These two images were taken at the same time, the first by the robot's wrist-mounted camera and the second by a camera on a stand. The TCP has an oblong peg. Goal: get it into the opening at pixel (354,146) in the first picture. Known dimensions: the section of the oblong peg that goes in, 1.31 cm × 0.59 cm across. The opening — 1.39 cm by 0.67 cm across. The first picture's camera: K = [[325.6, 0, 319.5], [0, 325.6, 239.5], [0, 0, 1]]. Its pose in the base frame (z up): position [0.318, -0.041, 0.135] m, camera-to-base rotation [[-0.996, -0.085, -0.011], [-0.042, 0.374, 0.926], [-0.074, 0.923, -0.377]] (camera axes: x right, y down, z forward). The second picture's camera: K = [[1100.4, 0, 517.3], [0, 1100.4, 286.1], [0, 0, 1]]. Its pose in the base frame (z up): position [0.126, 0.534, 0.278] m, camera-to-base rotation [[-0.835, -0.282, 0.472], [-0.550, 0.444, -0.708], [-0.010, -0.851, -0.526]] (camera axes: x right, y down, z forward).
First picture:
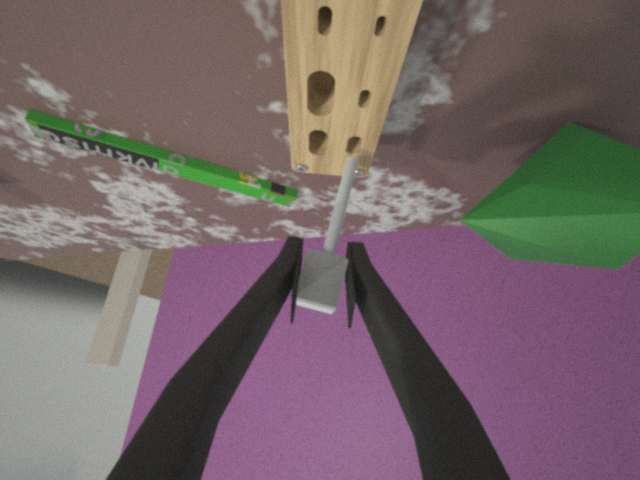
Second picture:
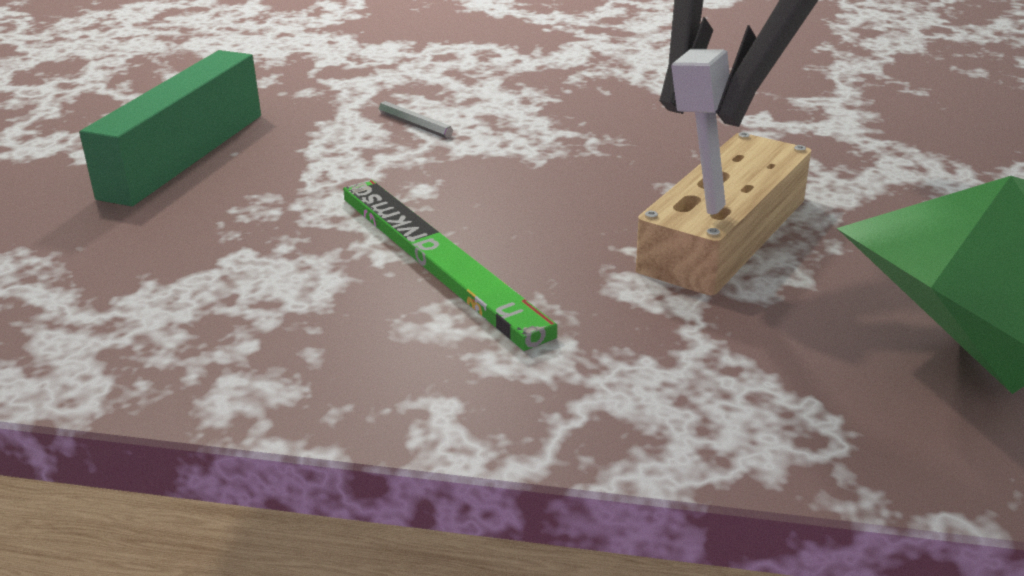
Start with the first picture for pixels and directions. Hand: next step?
Swing the oblong peg's rear end 10° right and 2° towards the camera, pivoting on its tip. Shift the oblong peg 1 mm right and 7 mm towards the camera. Then push it straight in.
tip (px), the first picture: (351, 164)
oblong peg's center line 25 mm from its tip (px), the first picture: (340, 207)
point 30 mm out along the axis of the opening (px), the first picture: (352, 199)
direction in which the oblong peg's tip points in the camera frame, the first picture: [0.25, -0.92, 0.32]
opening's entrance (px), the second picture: (721, 213)
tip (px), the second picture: (716, 208)
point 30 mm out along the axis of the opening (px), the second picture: (727, 155)
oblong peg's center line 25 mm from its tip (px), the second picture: (710, 159)
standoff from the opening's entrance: 6 mm
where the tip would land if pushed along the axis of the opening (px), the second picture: (715, 218)
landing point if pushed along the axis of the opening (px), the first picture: (352, 155)
